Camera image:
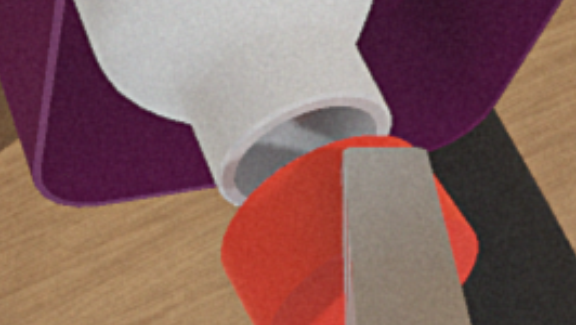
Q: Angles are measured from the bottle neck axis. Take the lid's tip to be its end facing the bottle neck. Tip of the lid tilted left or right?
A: Left
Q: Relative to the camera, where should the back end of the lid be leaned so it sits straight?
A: Away from the camera
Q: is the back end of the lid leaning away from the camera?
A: no
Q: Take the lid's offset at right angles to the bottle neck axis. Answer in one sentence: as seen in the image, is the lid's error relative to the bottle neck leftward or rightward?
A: Its error is leftward.
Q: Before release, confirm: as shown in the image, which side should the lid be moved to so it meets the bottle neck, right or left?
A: Right
